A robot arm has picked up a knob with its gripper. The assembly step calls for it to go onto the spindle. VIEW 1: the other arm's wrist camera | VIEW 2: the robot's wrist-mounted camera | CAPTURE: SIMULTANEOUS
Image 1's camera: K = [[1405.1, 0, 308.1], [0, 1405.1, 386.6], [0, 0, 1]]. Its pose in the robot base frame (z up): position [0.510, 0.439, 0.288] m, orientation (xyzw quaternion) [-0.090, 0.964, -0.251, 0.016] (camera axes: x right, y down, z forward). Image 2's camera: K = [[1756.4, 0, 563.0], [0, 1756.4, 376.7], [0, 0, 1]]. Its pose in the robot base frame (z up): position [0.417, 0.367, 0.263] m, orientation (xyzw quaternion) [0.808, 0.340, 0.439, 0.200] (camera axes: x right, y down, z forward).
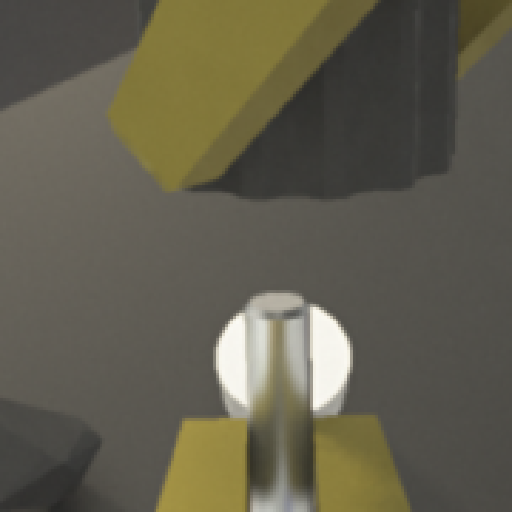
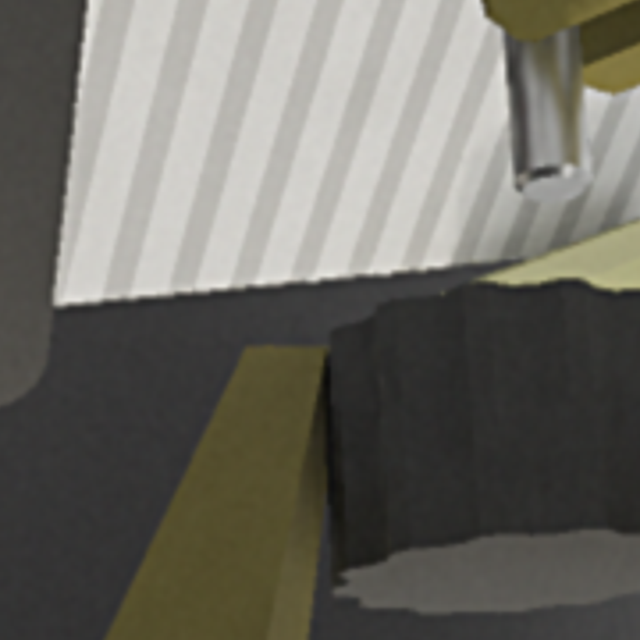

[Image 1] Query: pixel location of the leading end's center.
[299, 156]

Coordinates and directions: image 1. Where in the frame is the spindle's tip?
[277, 301]

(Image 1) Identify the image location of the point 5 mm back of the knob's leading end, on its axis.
[298, 99]

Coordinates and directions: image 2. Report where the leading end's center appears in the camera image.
[507, 345]

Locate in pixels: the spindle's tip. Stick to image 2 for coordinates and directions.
[554, 189]

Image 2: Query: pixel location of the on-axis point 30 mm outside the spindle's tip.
[588, 582]

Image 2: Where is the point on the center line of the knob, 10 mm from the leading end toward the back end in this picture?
[518, 477]

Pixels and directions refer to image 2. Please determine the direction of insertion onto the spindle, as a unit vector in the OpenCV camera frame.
[-0.08, -0.95, 0.30]

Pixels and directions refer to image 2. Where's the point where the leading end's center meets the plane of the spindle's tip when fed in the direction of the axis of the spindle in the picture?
[496, 193]

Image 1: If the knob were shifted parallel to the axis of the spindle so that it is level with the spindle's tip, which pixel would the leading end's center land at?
[302, 286]

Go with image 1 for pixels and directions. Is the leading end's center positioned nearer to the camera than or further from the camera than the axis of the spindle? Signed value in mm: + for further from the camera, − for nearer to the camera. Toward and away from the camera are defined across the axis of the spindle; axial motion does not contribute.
4

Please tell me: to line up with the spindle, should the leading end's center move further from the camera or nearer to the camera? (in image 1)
nearer

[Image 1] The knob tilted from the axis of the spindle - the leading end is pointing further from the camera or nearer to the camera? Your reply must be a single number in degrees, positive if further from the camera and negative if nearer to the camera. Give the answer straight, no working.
0

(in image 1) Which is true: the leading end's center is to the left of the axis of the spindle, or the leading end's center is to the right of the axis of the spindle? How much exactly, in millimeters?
2 mm right
